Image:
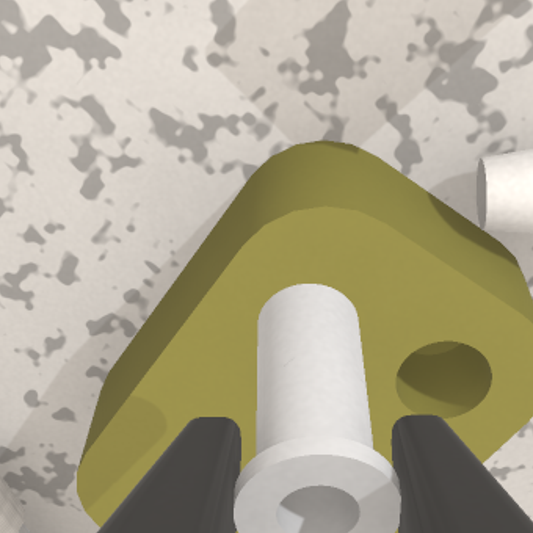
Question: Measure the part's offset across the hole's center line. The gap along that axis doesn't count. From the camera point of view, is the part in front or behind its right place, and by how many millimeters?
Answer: In front, 20.1 mm
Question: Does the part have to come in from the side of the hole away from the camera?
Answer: No
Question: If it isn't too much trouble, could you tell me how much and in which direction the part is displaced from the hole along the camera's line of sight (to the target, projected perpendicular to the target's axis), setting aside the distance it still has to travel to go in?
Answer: 20.1 mm toward the camera
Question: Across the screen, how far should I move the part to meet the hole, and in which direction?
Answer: 14.1 mm to the right
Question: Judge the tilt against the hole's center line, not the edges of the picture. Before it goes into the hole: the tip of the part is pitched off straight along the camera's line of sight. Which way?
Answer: Toward the lens
